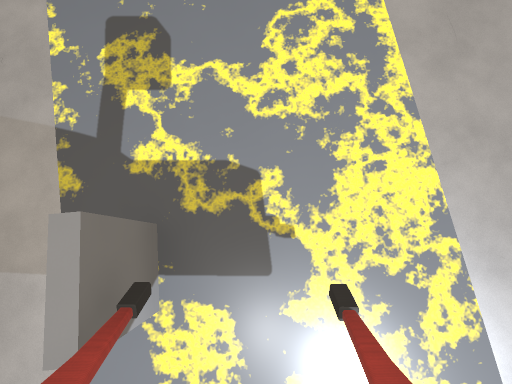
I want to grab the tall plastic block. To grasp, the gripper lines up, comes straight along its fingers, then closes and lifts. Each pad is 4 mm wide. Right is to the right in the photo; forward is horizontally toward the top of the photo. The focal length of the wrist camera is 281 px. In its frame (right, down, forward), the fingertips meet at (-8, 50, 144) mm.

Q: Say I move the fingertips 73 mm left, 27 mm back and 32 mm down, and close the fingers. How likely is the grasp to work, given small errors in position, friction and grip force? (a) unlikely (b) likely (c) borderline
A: c

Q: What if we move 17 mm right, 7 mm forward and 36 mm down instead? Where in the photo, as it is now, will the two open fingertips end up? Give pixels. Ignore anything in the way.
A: (199, 267) and (341, 268)

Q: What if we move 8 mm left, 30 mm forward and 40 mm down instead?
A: (165, 231) and (300, 232)

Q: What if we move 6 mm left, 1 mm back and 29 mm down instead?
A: (159, 282) and (307, 283)

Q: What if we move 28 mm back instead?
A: (148, 346) and (331, 348)

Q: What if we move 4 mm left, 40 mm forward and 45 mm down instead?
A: (174, 217) and (305, 218)

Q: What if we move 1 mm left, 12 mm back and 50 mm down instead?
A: (176, 294) and (310, 295)
